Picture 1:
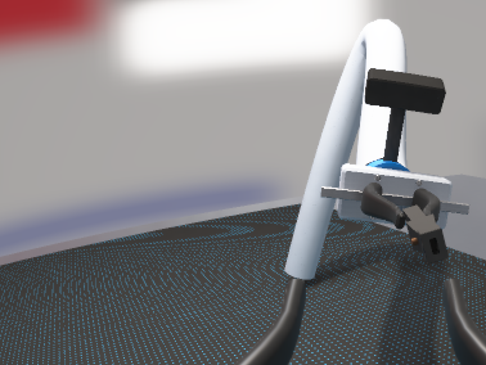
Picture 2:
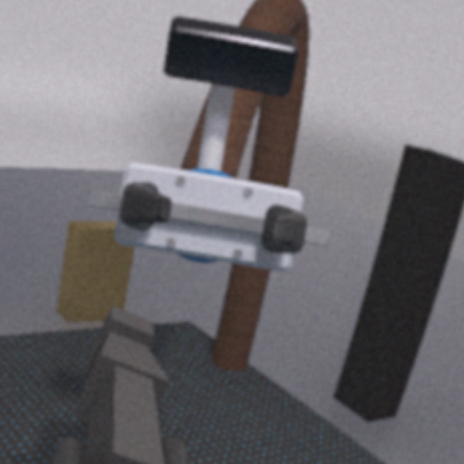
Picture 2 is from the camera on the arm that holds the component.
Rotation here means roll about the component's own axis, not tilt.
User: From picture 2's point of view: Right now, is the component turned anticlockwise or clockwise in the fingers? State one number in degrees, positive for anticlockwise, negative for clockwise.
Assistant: -24
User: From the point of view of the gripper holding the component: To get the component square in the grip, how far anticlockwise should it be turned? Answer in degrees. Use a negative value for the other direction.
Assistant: 24
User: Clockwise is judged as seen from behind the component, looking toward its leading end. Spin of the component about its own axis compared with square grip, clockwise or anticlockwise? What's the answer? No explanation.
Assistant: Clockwise
